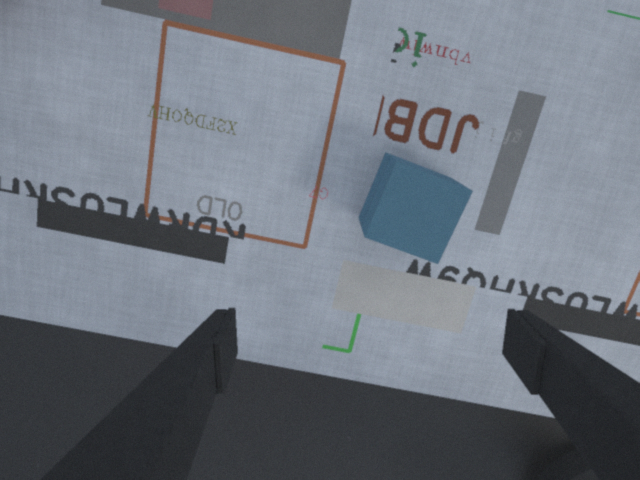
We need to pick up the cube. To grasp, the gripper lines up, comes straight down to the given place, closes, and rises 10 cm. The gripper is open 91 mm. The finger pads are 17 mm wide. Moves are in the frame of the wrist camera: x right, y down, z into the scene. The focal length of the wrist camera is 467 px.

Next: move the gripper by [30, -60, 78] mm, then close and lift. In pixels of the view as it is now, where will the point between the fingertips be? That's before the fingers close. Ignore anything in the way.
[412, 183]

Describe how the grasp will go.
It's held firmly, and lifts cleanly.

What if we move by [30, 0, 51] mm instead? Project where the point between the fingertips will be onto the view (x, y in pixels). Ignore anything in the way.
[425, 308]

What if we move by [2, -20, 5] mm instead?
[374, 271]
